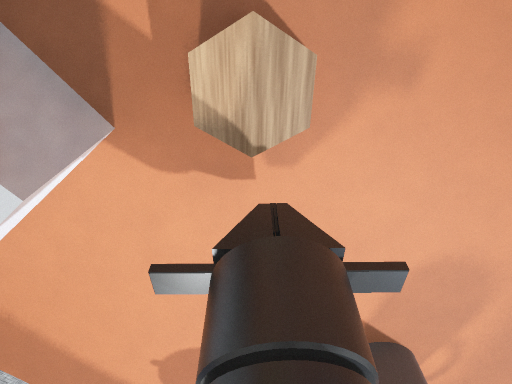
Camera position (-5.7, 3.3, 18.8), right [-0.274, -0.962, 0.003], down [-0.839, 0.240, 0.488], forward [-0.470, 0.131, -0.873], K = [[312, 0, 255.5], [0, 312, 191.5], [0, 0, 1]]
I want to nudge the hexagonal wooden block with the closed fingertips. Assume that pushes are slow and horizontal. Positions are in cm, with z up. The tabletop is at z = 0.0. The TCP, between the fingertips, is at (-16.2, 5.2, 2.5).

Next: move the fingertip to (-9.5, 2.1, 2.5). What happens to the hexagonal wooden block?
It slides, and turns counterclockwise by about 30° (seen from above).

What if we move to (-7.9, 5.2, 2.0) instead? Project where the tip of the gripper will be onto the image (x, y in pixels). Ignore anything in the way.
(232, 76)

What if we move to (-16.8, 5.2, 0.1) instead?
(273, 200)

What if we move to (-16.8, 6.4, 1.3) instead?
(255, 213)

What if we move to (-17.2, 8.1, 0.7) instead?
(234, 219)

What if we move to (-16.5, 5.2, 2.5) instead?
(274, 216)
